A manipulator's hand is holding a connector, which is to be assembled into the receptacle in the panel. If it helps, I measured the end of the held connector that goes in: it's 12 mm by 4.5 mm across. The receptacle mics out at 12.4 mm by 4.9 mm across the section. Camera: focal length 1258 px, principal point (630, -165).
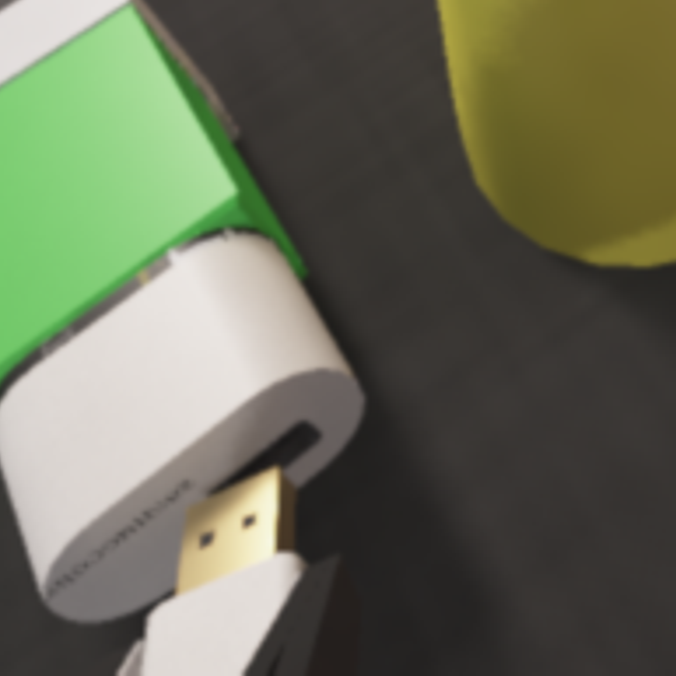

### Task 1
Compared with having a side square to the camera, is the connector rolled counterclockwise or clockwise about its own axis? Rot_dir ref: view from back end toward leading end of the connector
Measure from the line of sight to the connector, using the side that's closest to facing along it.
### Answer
counterclockwise
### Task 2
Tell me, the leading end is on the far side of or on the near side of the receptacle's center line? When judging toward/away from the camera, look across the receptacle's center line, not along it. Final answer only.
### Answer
near side
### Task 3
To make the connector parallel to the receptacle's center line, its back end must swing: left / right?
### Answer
right
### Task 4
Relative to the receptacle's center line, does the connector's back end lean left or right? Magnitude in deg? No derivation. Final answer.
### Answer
23.3 degrees left
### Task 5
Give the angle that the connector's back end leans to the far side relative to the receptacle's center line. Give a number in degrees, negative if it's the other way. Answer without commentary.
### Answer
-9.6
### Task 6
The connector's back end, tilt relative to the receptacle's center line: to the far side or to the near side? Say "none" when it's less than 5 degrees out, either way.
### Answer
near side
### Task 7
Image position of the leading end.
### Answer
(241, 495)
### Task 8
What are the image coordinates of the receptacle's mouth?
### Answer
(265, 466)
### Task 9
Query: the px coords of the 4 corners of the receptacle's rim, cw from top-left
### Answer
(212, 494), (300, 424), (315, 438), (230, 507)
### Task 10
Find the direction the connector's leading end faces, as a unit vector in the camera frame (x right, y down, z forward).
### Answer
[-0.20, -0.45, 0.87]
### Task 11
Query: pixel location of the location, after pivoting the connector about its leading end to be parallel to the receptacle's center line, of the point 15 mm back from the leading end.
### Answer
(292, 605)
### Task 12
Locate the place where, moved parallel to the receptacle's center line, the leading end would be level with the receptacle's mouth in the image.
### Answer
(229, 470)
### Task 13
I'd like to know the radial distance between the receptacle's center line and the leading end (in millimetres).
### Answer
5.2
